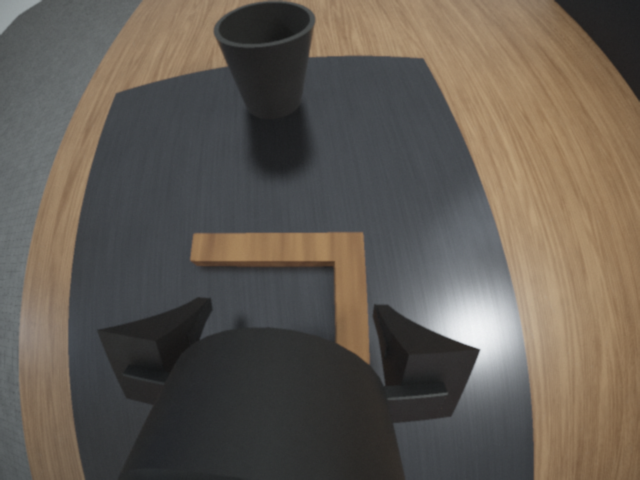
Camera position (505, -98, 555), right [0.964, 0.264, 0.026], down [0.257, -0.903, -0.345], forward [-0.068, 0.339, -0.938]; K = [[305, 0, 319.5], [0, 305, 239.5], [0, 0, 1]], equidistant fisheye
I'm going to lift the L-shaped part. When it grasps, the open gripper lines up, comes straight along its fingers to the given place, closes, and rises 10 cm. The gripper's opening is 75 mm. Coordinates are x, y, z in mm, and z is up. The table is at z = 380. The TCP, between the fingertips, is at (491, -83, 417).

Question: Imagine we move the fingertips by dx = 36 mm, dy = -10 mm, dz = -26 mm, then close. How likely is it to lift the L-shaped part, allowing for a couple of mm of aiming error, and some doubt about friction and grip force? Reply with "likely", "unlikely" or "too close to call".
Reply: too close to call

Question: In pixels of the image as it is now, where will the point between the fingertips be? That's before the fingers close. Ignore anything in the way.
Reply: (354, 350)

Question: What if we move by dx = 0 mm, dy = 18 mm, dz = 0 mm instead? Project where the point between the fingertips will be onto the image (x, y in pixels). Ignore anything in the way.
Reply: (302, 271)

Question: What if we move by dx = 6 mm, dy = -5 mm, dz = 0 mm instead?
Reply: (301, 322)
